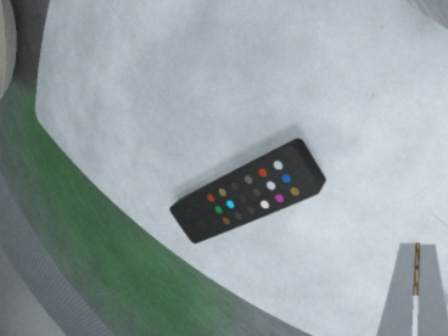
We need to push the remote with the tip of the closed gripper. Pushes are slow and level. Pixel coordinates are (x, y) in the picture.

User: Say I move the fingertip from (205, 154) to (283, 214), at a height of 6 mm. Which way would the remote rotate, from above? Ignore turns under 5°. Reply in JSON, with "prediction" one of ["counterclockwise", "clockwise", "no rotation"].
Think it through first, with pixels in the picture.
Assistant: In the picture, it goes mostly right.
The center of mass is at (238, 197).
The push's line passes above the center of mass.
Pushing right, above the center of mass, turns it clockwise.
Answer: {"prediction": "clockwise"}
